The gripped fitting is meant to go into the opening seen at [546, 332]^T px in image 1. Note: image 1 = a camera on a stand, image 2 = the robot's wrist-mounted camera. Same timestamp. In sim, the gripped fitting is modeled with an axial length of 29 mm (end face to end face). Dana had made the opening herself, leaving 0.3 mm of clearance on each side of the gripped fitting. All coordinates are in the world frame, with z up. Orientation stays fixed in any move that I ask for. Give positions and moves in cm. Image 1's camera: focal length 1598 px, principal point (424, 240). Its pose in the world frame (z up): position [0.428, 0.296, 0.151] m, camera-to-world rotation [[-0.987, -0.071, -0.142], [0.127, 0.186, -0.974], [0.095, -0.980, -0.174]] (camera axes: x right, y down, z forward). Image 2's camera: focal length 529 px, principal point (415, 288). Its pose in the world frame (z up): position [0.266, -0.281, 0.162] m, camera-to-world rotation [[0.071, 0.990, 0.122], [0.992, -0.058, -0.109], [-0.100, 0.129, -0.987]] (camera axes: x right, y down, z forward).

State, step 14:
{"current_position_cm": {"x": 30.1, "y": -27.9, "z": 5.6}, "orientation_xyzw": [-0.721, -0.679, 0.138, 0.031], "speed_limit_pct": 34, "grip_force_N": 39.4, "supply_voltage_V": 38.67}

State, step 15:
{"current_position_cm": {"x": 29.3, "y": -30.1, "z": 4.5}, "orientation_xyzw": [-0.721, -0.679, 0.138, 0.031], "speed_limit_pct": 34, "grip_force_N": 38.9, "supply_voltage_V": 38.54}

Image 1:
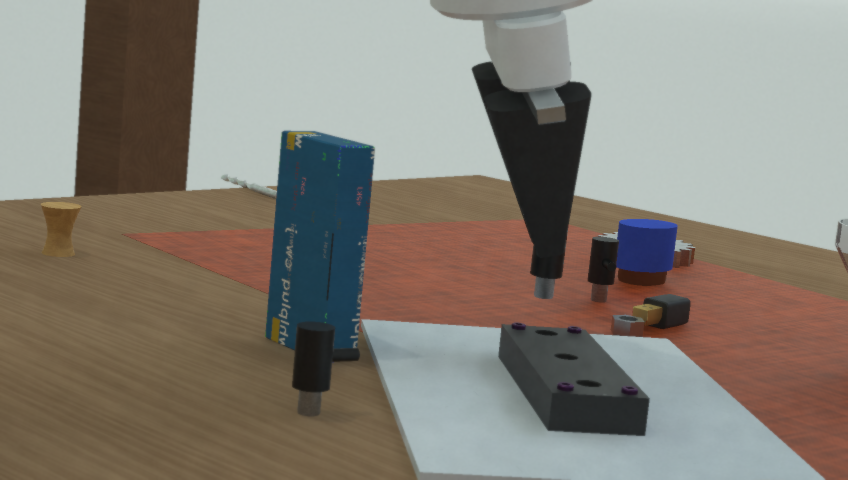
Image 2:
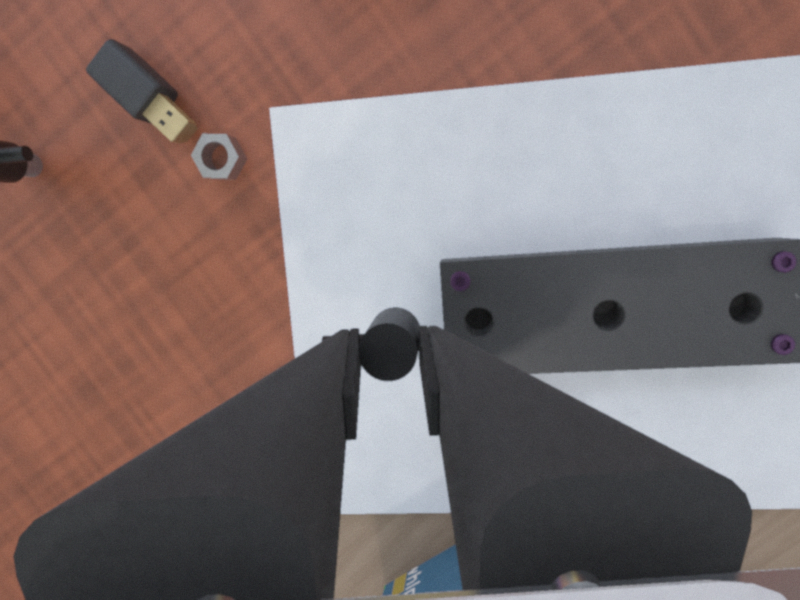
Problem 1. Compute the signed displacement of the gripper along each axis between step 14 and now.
{"x": -0.8, "y": -2.2, "z": -1.1}

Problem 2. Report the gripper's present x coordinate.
29.3 cm

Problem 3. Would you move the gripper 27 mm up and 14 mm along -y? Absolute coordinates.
{"x": 29.3, "y": -31.5, "z": 7.2}

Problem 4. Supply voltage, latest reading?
38.54 V
